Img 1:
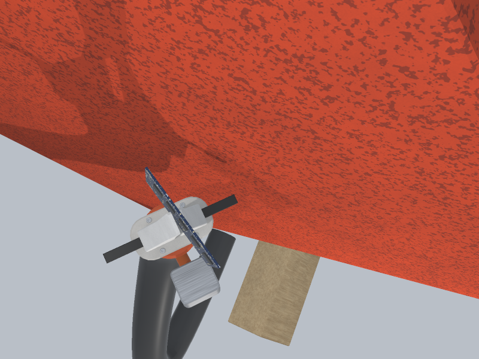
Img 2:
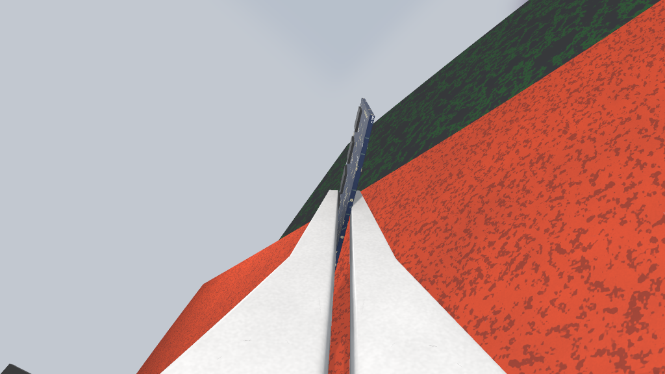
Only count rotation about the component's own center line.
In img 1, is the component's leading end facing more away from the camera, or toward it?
Toward
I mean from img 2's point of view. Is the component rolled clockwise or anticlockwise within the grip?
Clockwise
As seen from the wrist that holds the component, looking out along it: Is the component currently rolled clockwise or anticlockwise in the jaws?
Clockwise
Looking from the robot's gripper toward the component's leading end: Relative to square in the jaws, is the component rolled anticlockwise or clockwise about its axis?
Clockwise
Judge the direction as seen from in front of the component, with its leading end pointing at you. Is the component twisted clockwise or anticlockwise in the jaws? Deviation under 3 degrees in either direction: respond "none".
Anticlockwise
